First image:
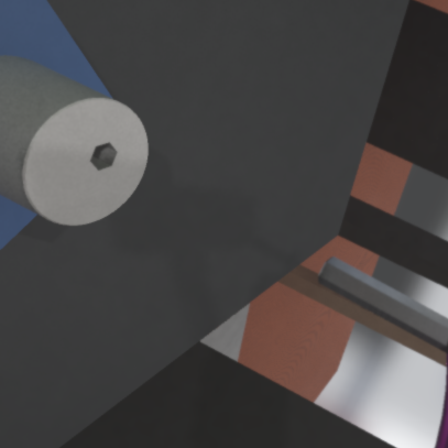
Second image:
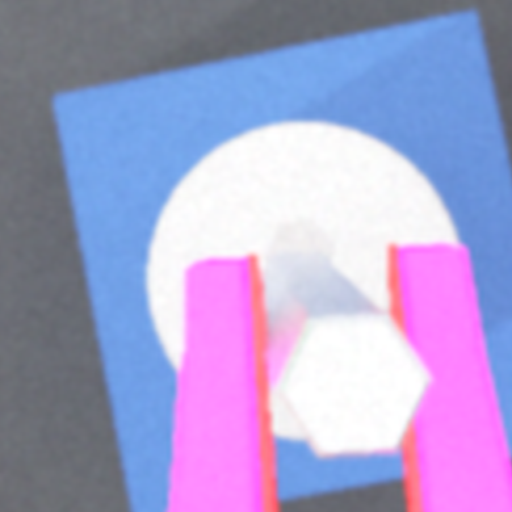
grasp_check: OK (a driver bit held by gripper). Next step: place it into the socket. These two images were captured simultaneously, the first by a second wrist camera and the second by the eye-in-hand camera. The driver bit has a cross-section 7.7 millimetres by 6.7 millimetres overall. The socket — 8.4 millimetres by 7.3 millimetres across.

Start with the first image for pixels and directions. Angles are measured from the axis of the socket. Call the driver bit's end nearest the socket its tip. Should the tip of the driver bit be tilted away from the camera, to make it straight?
Yes
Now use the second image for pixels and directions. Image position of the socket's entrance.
[300, 250]
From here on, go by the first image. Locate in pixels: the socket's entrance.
[104, 156]
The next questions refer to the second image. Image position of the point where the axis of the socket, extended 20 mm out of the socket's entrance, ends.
[299, 258]
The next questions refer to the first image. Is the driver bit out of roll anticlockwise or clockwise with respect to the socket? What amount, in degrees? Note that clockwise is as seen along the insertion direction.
7° clockwise
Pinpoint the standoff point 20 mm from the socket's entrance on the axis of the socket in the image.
[165, 186]
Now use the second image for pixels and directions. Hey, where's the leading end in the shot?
[298, 293]
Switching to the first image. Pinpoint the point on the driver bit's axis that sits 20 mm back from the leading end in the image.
[393, 306]
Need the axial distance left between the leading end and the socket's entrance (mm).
68.8
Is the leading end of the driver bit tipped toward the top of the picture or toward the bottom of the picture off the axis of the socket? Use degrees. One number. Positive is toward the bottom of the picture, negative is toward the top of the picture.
-2
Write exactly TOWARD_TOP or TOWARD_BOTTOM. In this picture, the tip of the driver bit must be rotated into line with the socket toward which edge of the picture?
TOWARD_BOTTOM
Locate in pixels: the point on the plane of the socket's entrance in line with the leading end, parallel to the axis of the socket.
[102, 158]
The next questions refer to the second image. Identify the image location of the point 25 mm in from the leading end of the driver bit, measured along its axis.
[315, 322]
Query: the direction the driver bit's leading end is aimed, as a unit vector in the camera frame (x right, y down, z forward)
[0.05, 0.09, 1.00]
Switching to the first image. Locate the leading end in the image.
[324, 268]
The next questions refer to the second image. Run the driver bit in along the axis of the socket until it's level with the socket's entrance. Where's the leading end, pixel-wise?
[303, 255]
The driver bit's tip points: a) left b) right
a
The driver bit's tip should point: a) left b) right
b
